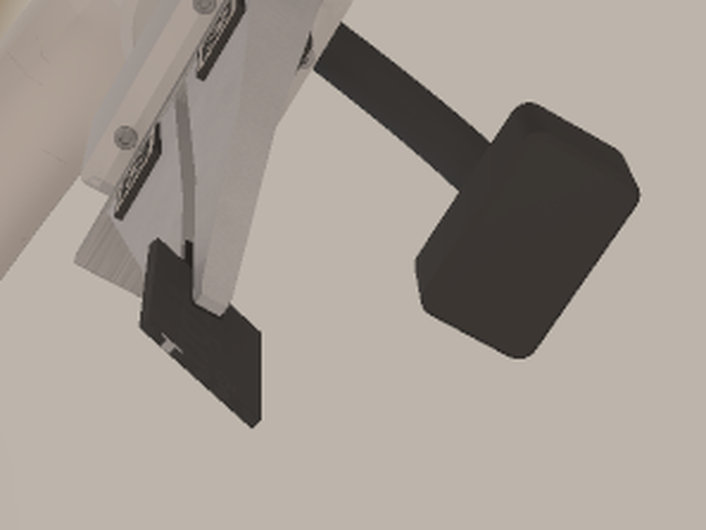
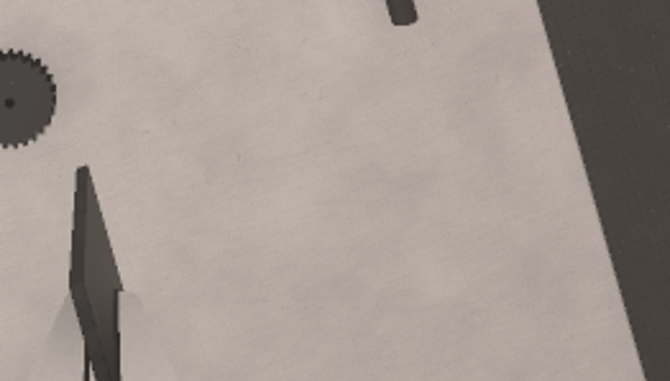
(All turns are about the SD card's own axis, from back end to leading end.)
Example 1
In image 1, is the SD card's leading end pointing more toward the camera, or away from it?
toward
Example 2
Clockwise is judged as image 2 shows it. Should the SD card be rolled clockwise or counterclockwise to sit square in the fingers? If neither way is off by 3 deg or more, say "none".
clockwise
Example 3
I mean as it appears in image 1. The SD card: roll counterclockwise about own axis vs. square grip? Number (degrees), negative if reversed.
-16
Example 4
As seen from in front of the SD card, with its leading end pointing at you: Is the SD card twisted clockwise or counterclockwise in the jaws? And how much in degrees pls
16 deg clockwise
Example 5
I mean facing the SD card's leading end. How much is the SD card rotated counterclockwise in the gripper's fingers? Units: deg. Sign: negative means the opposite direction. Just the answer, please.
-16
